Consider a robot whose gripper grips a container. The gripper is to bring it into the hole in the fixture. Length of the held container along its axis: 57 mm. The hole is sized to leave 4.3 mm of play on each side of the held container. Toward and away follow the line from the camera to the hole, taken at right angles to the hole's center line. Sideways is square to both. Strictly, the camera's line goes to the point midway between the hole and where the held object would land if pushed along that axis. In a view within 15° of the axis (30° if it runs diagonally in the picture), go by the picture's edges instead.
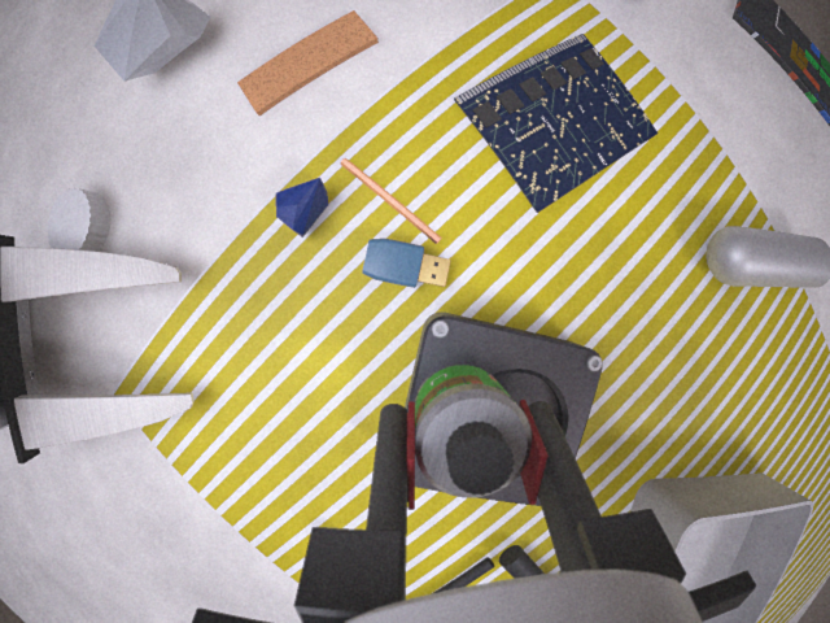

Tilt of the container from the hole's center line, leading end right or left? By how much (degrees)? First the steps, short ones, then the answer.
Leading end at (459, 405)
50 mm back along its center line: (477, 455)
If it were straight, that would be at (478, 455)
The difference has a component of 0.4 px left
At about 3.65 px/mm, that's 0.4 / 3.65 = 0.1 mm
Its rear end leans asin(0.1 / 50) = 0° that way
Answer: 0°
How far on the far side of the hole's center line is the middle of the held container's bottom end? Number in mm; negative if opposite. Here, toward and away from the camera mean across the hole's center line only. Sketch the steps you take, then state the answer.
Leading end at (459, 405), hole at (514, 425)
Gap along the axis ≈ 1.1 mm
Pushed straight in, it lands at (458, 404)
Its miss has a component of 45.8 px towards the camera
Scale that way ≈ 2.33 px/mm
Offset = 45.8 / 2.33 = 19.7 mm
Answer: -19.7
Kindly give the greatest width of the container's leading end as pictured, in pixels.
78
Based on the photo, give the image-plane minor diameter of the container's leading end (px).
73
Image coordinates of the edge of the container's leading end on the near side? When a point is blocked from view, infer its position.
(440, 372)
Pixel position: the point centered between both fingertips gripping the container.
(466, 425)
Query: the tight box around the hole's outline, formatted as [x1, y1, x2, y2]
[461, 373, 563, 473]
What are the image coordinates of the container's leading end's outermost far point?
(477, 436)
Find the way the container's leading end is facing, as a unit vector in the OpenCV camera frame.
[0.00, -0.07, 1.00]
